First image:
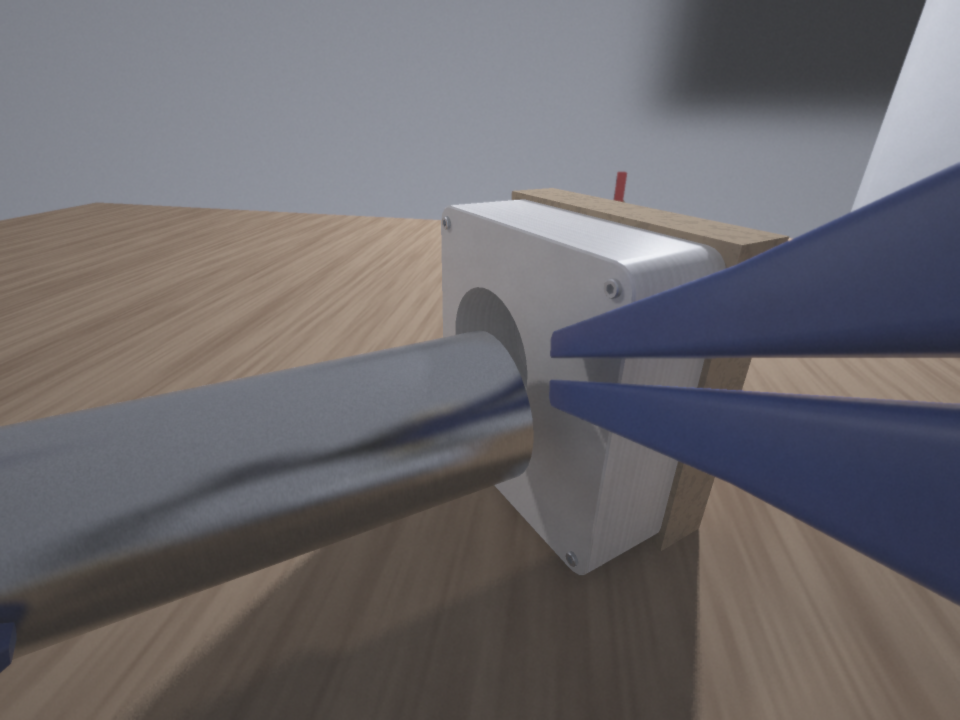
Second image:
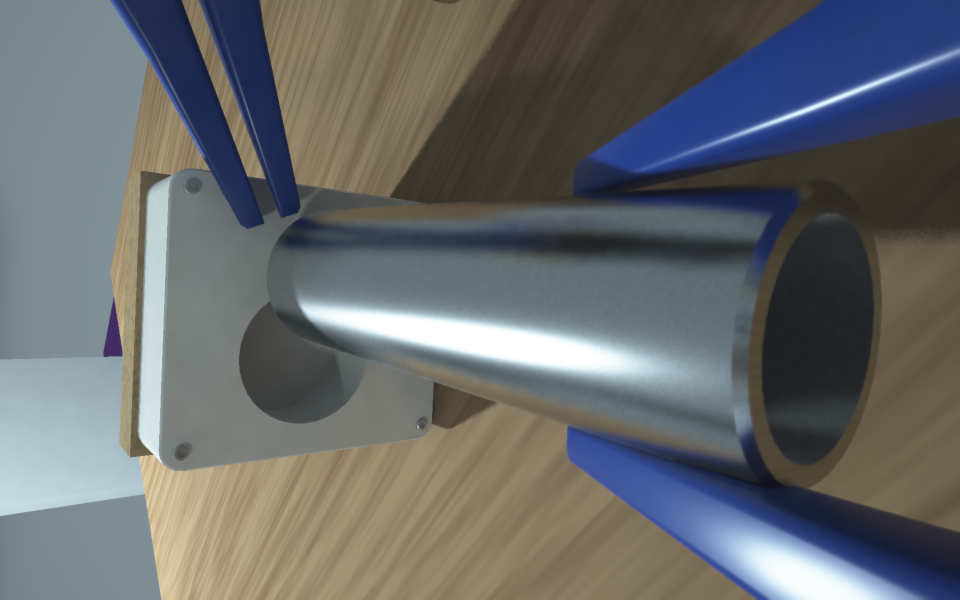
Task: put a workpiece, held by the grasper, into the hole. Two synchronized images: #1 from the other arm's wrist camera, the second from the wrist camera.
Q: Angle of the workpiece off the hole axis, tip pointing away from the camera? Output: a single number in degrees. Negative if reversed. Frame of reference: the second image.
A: 0
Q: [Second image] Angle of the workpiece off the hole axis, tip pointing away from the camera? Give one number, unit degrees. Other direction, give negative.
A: 0
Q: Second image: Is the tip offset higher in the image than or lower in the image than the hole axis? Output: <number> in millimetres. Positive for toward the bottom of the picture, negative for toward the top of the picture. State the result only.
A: -24.9
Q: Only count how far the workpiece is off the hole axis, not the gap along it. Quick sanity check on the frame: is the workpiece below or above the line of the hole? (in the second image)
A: Above
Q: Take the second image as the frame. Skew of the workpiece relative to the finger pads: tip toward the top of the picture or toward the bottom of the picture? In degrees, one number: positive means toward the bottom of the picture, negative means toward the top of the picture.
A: -4
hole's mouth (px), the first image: (487, 354)
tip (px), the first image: (491, 404)
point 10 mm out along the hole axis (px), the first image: (460, 361)
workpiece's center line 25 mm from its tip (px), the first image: (401, 429)
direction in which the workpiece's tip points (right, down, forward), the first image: [0.88, -0.20, 0.43]
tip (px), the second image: (332, 277)
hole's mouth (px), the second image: (307, 356)
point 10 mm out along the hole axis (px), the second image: (321, 359)
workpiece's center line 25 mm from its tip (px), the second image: (374, 282)
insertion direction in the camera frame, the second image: [-0.63, -0.03, 0.78]
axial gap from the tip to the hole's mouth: 14.4 mm
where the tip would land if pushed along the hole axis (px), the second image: (312, 277)
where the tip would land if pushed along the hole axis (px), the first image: (534, 390)
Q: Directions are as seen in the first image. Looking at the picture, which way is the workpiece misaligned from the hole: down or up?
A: Down
